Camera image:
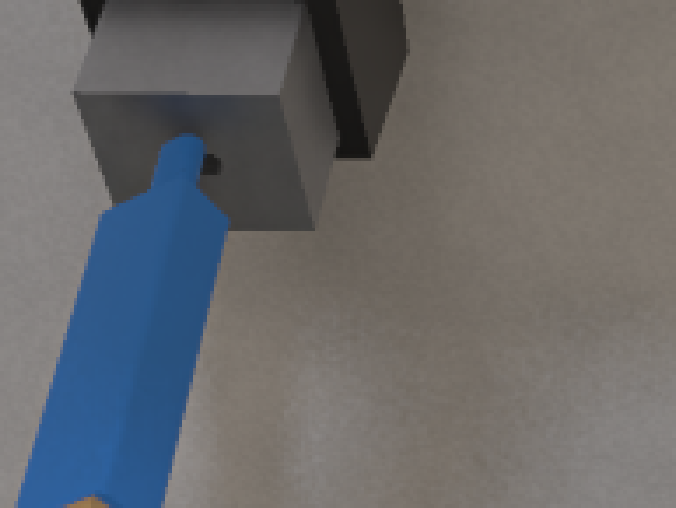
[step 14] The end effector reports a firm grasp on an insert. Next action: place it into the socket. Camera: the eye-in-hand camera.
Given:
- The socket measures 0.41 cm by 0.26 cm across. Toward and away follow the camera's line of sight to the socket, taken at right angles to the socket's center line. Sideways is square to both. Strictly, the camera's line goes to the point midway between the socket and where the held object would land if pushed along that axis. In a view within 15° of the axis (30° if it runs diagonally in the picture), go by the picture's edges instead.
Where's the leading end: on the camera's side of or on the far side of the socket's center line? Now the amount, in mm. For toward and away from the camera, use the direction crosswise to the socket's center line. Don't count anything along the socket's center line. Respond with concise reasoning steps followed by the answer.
Leading end at (183, 147), socket at (197, 164)
Gap along the axis ≈ 1.6 mm
Pushed straight in, it lands at (187, 134)
Its miss has a component of 25.3 px towards the camera
Scale that way ≈ 8.57 px/mm
Offset = 25.3 / 8.57 = 3.0 mm
Final answer: 3.0 mm to the camera's side
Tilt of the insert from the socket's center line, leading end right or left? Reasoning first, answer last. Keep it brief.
Leading end at (183, 147)
30 mm back along its center line: (109, 429)
If it were straight, that would be at (93, 429)
The difference has a component of 15.9 px right
At about 14.67 px/mm, that's 15.9 / 14.67 = 1.1 mm
Its rear end leans asin(1.1 / 30) = 2° that way, so its leading end points left
Final answer: left
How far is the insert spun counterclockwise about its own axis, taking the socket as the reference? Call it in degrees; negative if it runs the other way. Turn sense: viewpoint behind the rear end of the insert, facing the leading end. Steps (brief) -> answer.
Across its leading end, its midline runs from (173, 138) to (193, 157)
Matched to the socket, that would run from (180, 136) to (187, 158)
So it's rolled about 28° counterclockwise
Final answer: 28
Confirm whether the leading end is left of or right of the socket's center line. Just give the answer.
left
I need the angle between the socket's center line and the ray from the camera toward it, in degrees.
45
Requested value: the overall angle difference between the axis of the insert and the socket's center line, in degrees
2
